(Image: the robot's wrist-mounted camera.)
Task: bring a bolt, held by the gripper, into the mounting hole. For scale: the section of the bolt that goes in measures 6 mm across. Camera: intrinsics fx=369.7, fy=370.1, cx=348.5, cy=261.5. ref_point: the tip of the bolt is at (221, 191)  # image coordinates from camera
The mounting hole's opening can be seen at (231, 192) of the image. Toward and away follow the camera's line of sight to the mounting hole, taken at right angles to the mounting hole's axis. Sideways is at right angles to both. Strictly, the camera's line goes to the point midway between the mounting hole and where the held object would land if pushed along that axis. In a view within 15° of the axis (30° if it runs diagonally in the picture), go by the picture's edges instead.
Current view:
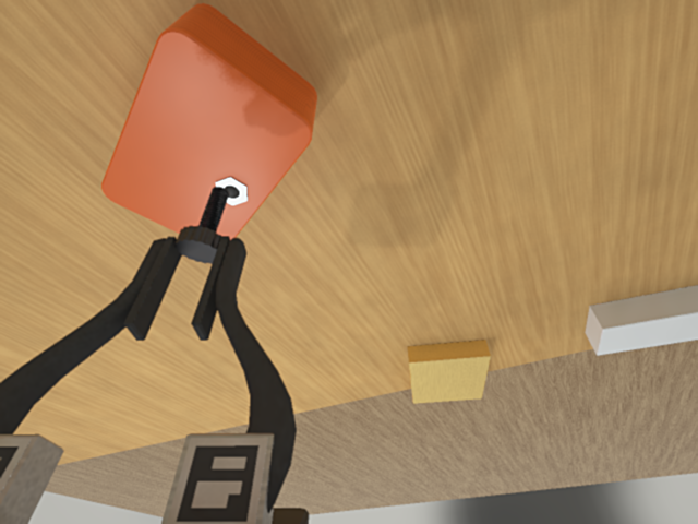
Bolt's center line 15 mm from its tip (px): (208, 227)
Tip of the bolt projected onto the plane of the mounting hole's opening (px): (238, 147)
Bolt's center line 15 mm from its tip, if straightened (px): (209, 219)

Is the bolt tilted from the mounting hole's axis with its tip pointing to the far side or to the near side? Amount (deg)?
16 degrees to the near side

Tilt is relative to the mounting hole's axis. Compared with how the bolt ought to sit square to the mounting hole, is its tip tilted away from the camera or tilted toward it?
Toward it

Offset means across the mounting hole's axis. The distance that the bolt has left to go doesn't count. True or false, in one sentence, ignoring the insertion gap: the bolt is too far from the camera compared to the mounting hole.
False, it is not too far from the camera.
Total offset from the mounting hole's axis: 22.6 mm
